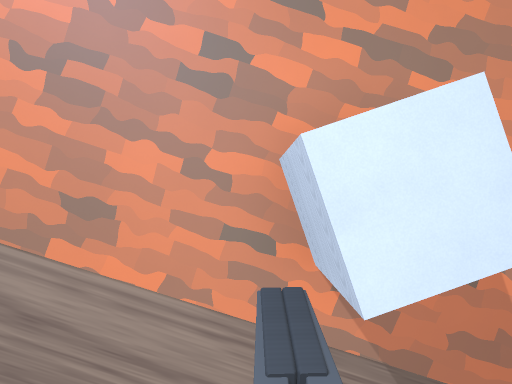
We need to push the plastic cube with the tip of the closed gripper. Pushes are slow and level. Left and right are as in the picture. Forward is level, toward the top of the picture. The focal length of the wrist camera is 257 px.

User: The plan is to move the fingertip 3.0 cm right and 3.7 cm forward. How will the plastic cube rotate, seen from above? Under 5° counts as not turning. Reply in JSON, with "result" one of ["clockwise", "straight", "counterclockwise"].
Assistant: {"result": "clockwise"}
